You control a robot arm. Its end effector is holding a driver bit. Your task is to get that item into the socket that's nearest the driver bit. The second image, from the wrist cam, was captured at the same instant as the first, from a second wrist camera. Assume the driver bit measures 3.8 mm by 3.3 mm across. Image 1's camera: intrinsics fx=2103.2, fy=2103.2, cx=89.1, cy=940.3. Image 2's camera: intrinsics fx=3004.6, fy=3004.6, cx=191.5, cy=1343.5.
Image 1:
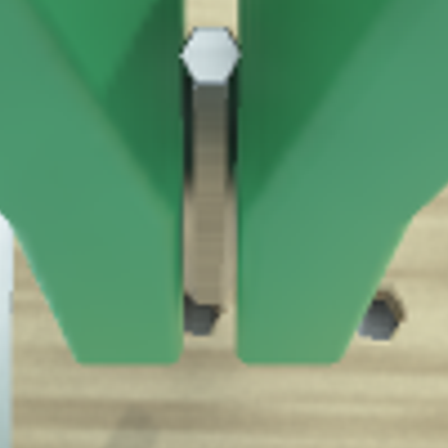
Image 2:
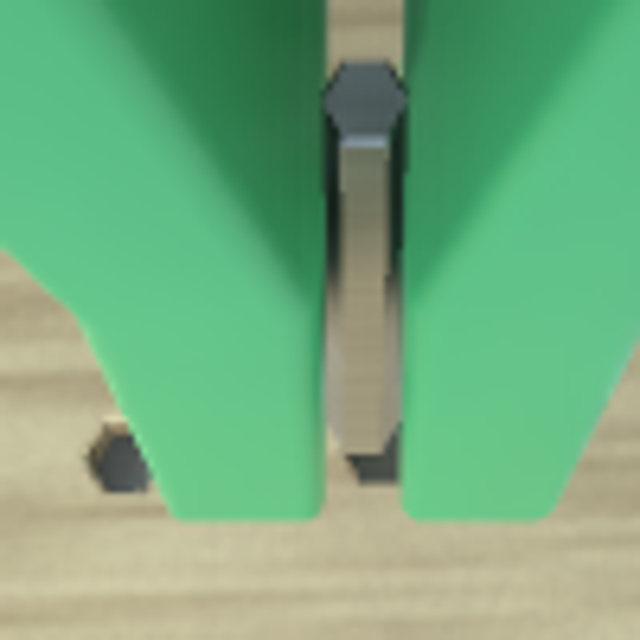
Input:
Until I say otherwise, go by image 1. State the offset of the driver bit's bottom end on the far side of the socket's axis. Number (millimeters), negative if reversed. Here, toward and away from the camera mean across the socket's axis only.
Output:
0.5
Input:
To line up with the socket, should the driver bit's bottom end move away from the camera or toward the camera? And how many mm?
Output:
Toward, 0.5 mm
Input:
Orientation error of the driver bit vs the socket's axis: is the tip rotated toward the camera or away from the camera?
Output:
Away
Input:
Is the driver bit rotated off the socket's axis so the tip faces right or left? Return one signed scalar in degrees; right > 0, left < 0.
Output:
6
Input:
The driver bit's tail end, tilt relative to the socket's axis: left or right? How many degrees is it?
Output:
Left, 6°
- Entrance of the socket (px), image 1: [194, 308]
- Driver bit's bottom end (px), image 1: [209, 284]
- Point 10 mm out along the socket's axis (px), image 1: [208, 266]
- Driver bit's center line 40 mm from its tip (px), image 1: [210, 58]
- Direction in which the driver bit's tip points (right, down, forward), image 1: [0.05, 0.00, 1.00]
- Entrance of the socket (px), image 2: [383, 445]
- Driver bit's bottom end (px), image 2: [362, 423]
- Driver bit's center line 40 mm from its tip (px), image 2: [364, 106]
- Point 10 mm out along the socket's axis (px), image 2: [364, 386]
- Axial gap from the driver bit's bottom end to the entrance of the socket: 5.0 mm
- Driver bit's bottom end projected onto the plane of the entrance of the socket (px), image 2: [371, 451]
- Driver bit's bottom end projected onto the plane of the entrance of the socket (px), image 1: [202, 304]
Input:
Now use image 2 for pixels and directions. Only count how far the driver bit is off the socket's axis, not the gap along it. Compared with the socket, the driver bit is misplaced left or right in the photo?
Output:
Left
